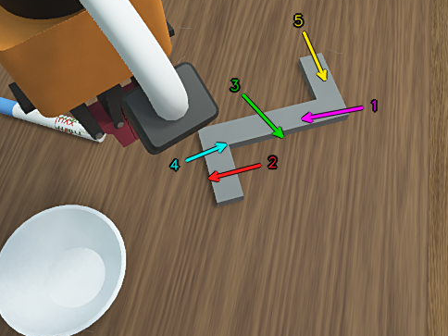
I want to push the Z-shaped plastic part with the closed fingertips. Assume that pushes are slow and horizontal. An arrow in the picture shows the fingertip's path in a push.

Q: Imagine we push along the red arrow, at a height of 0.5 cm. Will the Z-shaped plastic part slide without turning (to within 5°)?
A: No
